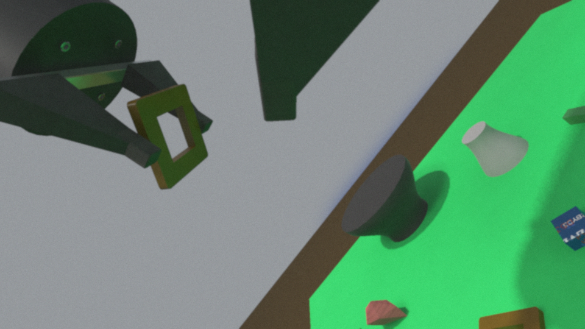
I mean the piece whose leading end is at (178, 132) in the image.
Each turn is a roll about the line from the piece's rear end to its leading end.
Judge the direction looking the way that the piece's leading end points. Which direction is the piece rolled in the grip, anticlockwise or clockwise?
clockwise

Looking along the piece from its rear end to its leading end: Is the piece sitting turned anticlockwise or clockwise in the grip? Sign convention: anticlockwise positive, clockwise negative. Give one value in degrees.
-2
